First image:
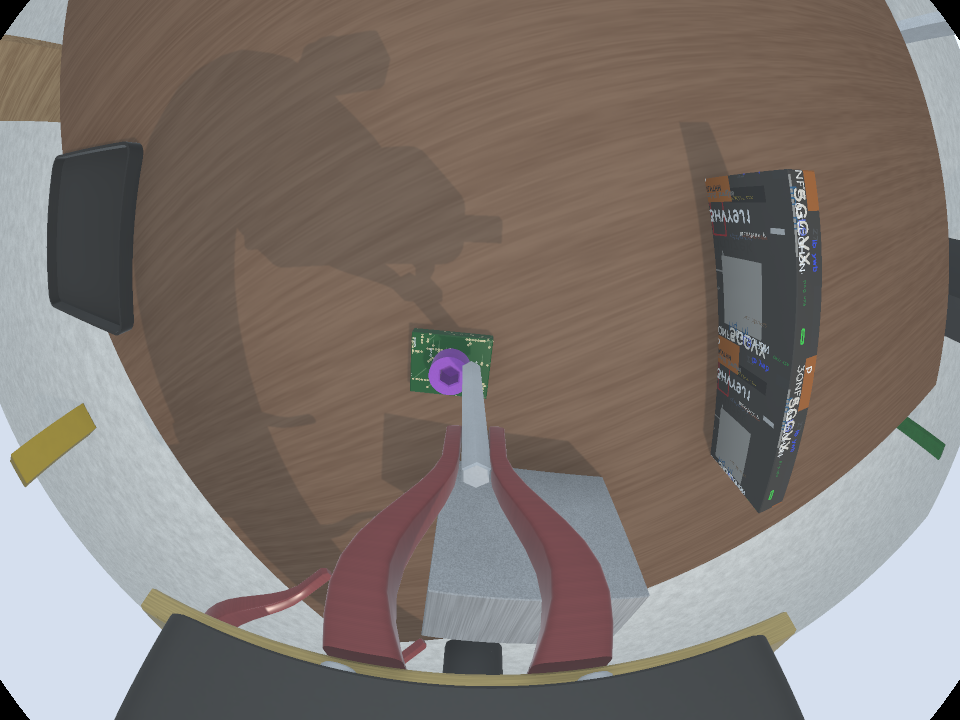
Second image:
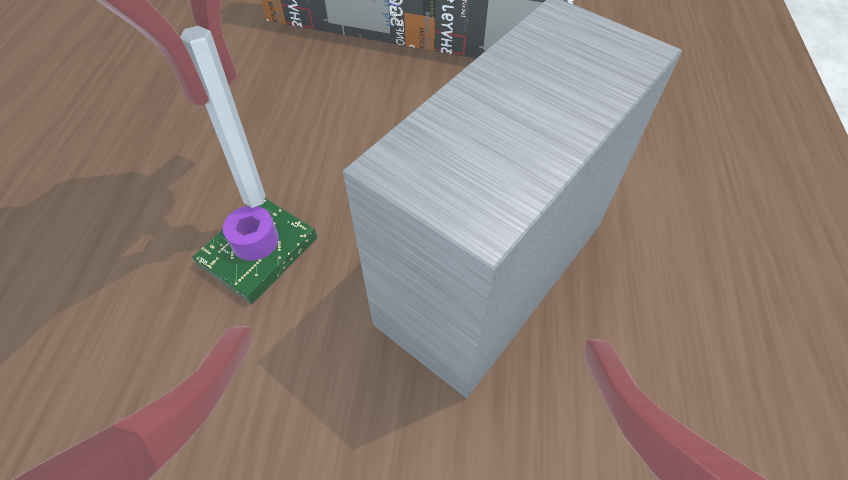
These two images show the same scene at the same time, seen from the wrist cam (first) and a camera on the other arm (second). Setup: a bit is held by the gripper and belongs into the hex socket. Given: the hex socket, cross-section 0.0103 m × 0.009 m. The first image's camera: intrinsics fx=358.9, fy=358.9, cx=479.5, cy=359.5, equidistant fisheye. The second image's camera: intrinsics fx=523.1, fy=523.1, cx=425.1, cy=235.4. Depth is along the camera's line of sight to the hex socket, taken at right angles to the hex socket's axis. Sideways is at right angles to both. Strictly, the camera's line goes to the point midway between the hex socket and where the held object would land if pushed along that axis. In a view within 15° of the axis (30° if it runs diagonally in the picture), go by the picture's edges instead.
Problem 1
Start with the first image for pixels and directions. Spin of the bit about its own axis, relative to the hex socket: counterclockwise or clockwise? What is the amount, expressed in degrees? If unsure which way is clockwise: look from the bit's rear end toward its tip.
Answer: Counterclockwise, 4 deg

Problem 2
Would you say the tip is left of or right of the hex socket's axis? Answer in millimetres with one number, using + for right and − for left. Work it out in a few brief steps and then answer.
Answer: Tip at (471, 370), hex socket at (449, 376)
Gap along the axis ≈ 1.9 mm
Pushed straight in, it lands at (471, 368)
Its miss has a component of 20.7 px right
Scale that way ≈ 2.07 px/mm
Offset = 20.7 / 2.07 = 10.0 mm
Answer: 10.0

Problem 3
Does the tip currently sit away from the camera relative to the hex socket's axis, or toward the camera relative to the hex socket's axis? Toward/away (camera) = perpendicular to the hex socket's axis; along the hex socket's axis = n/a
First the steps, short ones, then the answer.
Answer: The first image: tip at (471, 370), hex socket at (449, 376)
The second image: tip at (255, 200), hex socket at (247, 224)
Let g be the gap along the axis, d the offset away from the first image's camera, and s the offset to the right in the first image
s ≈ 10.0 mm
In the first image it looks -5.3 mm out along the axis: 0.4 g + 0.91 d - 0.06 s = -5.3
In the second image it looks 8.3 mm out along the axis: 0.64 g - 0.72 d + 0.28 s = 8.3
Solving: g = 1.9 mm, d = -6.0 mm
Answer: Toward

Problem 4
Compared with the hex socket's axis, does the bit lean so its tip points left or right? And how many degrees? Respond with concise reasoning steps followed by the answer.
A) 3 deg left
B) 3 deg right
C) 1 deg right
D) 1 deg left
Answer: Tip at (471, 370)
50 mm back along its center line: (473, 424)
If it were straight, that would be at (466, 424)
The difference has a component of 6.9 px right
At about 2.86 px/mm, that's 6.9 / 2.86 = 2.4 mm
Its rear end leans asin(2.4 / 50) = 3° that way, so its tip points left
Answer: A
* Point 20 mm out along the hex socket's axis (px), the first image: (445, 394)
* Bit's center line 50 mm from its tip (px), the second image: (221, 107)
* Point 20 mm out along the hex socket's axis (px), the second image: (232, 194)
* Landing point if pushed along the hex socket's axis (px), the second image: (256, 202)

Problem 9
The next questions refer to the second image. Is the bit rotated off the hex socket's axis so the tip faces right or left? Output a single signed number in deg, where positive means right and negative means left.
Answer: -2

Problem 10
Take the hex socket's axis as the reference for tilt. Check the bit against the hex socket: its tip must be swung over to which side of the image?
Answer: Right

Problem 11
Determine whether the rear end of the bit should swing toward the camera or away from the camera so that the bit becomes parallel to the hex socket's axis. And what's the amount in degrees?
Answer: Toward, 1 deg

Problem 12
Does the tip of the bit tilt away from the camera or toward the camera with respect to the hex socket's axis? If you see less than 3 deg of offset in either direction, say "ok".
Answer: ok
